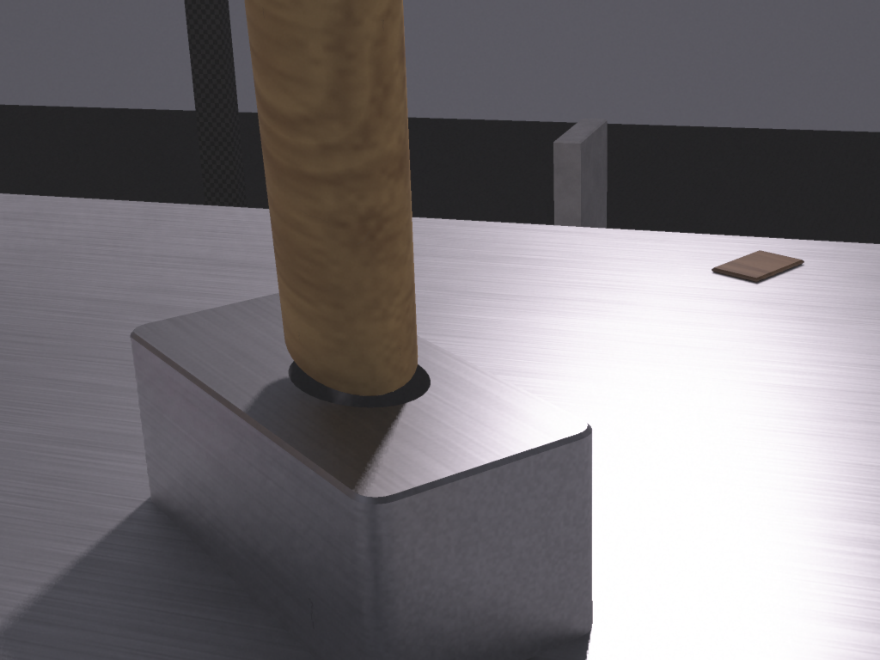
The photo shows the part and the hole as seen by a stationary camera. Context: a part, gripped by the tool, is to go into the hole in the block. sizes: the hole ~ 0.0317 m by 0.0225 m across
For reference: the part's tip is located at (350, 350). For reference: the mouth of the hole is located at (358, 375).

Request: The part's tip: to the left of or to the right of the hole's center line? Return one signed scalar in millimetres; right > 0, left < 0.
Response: -1.1

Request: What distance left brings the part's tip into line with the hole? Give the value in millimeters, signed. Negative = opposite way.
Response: -1.1

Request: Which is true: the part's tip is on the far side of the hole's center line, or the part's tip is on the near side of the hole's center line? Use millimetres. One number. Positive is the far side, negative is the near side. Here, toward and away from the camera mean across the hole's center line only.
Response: 2.0

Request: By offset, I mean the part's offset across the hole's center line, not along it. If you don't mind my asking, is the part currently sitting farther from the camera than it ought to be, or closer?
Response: farther

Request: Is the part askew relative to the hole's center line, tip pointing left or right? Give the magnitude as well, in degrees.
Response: right, 1°

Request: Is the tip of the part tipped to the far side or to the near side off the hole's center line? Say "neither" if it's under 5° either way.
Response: far side

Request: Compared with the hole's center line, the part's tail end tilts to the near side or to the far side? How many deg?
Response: near side, 18°
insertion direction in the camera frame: [0.04, 0.94, 0.35]
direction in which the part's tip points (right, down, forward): [0.03, 0.78, 0.62]
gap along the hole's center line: 4.1 mm
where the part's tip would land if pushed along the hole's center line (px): (352, 371)
